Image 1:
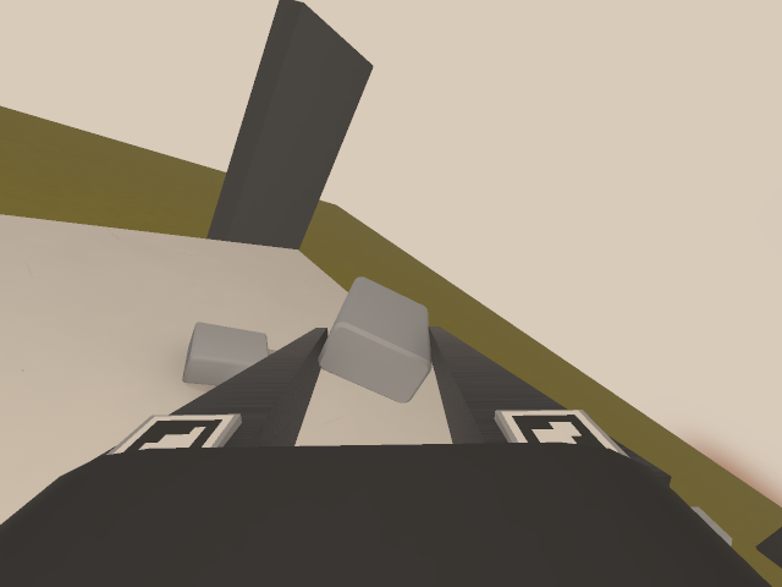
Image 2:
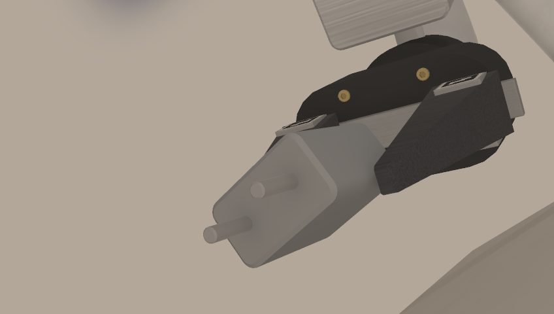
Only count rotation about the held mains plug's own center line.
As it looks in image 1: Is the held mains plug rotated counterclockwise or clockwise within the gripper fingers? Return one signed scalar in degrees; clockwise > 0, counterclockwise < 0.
26

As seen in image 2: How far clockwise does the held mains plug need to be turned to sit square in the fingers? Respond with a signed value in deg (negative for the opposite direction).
26
